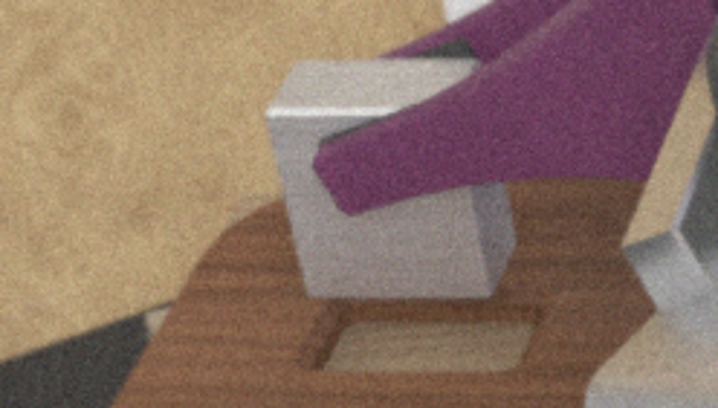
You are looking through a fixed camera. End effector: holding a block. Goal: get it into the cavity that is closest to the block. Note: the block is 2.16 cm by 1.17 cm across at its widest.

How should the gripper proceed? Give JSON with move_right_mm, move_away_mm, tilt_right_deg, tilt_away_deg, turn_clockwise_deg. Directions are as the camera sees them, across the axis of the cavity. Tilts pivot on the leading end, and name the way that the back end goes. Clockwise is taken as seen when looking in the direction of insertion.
{"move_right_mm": 0.0, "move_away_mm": 0.0, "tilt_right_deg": 0, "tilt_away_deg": 0, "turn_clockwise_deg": 0}
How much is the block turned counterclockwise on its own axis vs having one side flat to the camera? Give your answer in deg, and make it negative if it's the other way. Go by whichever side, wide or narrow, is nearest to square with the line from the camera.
-22.1
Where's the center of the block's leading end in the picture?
(413, 271)
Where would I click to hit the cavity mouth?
(424, 328)
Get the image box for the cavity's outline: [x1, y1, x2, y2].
[304, 293, 542, 364]
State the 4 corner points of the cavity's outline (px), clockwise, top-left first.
(341, 293), (542, 293), (511, 364), (304, 363)
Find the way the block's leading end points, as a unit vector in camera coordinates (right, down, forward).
[0.09, 0.84, 0.54]
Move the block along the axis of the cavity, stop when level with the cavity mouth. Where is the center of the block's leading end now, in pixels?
(425, 327)
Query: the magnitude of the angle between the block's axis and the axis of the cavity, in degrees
0.0 deg
